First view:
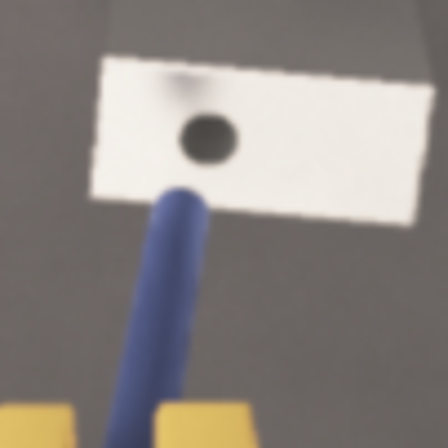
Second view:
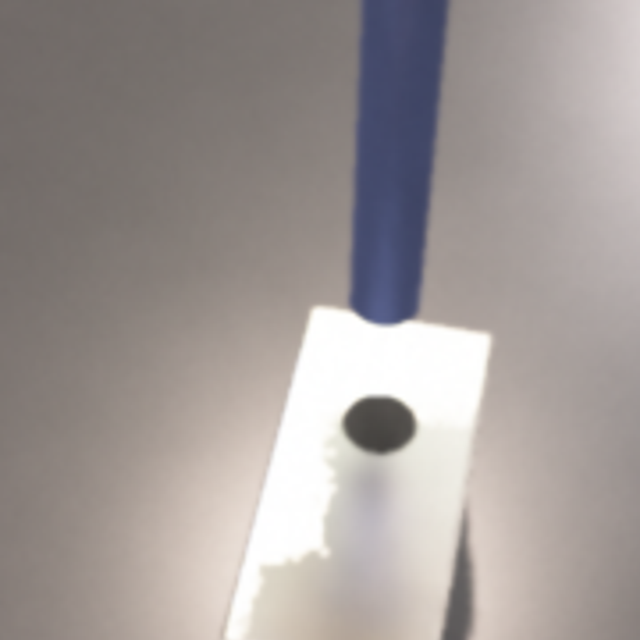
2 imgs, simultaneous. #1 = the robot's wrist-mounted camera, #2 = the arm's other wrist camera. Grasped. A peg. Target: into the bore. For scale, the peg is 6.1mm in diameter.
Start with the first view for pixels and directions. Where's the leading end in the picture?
(181, 210)
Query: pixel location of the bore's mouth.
(209, 139)
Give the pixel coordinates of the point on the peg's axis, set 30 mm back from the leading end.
(146, 402)
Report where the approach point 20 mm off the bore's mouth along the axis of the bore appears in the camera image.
(208, 244)
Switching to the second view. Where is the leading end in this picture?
(384, 303)
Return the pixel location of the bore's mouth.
(379, 422)
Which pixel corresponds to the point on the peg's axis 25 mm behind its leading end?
(401, 53)
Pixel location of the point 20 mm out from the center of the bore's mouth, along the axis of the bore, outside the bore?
(390, 277)
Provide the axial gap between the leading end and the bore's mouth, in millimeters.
13.5 mm
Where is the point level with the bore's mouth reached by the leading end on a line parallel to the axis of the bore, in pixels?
(378, 397)
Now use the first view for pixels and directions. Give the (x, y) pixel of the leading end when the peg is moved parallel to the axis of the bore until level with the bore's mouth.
(183, 142)
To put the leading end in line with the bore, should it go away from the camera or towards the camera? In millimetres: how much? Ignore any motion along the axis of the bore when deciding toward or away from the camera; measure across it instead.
Towards, 0.4 mm
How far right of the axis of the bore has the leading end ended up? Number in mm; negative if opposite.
-2.9
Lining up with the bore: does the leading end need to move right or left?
Right
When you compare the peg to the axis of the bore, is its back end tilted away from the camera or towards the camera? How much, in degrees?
0°
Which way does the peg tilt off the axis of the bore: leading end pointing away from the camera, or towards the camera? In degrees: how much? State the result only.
0°
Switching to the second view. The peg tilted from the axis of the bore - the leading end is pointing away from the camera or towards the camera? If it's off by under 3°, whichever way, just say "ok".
Towards
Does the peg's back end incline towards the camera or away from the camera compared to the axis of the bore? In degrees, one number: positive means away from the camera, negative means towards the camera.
+5
